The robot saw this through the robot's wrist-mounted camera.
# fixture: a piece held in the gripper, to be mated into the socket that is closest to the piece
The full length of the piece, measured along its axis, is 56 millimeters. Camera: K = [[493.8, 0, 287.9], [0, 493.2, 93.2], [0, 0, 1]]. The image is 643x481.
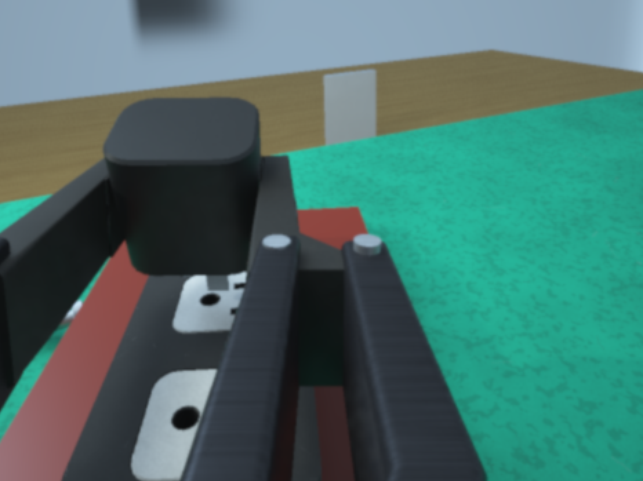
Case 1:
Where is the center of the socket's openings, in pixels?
[228, 298]
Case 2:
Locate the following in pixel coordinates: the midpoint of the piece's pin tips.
[204, 272]
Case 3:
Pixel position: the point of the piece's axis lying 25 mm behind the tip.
[196, 213]
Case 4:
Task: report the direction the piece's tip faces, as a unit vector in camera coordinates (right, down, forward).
[0.01, 0.86, 0.51]
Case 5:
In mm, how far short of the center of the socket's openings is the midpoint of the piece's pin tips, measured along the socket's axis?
9 mm
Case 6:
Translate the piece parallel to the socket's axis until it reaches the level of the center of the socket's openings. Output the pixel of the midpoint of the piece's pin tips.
[207, 297]
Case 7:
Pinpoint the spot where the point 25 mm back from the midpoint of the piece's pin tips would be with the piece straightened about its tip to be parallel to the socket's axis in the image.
[198, 198]
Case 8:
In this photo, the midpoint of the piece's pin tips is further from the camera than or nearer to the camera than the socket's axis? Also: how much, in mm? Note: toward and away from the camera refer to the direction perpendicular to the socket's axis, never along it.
further, 2 mm
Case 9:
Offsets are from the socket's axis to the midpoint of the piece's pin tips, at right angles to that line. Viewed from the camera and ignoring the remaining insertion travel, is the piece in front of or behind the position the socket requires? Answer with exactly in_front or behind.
behind
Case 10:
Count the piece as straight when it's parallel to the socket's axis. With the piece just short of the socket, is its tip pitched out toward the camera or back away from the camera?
Back away from the camera
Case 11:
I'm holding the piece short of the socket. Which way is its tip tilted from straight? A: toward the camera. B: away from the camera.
B
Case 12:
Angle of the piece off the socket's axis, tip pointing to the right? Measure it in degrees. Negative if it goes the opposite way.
+1
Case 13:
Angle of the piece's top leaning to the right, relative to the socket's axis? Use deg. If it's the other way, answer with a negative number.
-1
